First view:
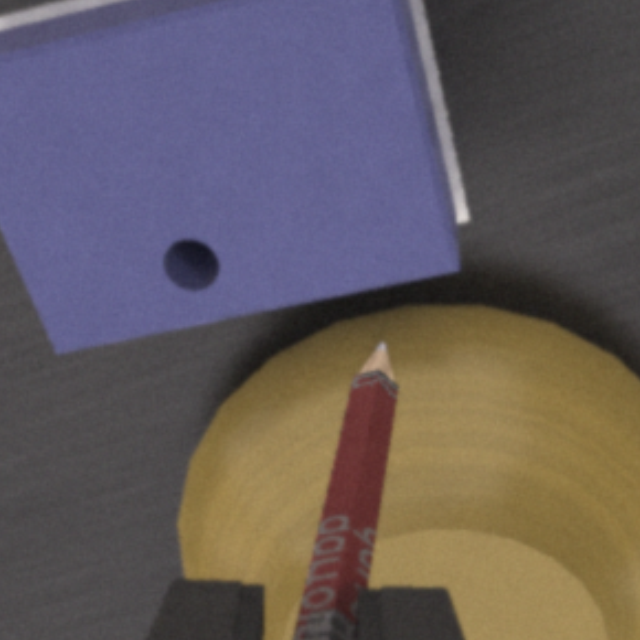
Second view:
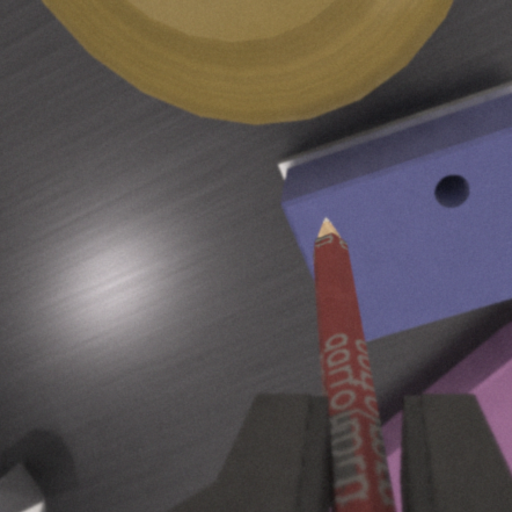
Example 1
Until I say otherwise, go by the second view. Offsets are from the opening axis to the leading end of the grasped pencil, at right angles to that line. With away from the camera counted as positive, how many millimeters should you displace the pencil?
9 mm
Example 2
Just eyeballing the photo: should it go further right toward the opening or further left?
It should go further right.
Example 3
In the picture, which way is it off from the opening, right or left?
left
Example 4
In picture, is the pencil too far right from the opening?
No
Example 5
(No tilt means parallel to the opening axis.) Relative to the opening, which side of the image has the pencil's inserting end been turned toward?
Left
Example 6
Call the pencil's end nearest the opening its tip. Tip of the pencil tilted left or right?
Left
